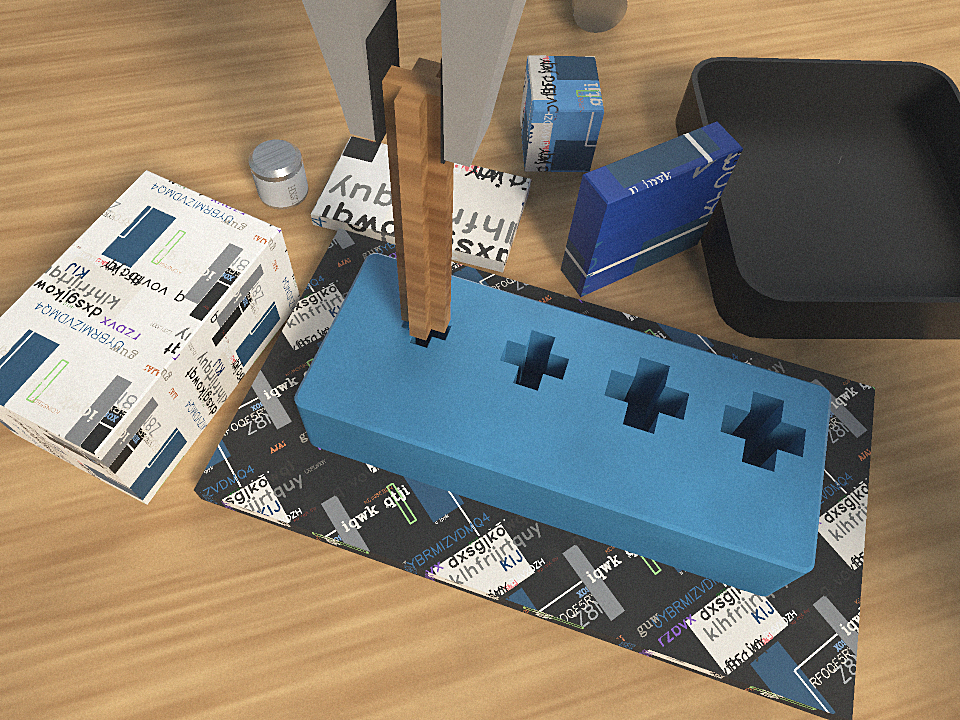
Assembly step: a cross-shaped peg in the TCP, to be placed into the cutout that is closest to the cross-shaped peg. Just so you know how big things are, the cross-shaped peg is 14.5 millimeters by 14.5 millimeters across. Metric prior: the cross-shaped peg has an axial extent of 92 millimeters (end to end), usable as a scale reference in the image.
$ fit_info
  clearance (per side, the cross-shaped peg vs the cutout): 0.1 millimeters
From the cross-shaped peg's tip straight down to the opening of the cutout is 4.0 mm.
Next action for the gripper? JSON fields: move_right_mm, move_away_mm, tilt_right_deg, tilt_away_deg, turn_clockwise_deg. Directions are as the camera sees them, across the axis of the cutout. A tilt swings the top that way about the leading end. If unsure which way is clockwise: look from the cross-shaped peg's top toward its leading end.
{"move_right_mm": 0.1, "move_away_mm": 0.1, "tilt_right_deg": 0, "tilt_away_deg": 0, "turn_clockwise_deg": 0}

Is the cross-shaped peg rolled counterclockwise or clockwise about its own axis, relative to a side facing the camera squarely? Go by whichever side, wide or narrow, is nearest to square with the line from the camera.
clockwise

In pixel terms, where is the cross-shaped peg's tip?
[426, 319]

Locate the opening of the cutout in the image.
[426, 326]

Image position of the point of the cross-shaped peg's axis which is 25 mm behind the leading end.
[424, 272]

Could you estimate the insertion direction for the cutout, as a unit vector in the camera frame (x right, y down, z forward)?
[-0.05, 0.50, 0.87]

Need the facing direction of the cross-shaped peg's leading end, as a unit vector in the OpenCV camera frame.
[-0.05, 0.50, 0.87]

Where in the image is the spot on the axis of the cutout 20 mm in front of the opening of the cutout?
[425, 290]

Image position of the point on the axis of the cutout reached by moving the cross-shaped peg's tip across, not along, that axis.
[426, 319]

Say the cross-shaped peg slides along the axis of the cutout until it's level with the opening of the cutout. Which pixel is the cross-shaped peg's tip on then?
[426, 326]

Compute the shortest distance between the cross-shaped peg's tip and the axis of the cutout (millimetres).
0
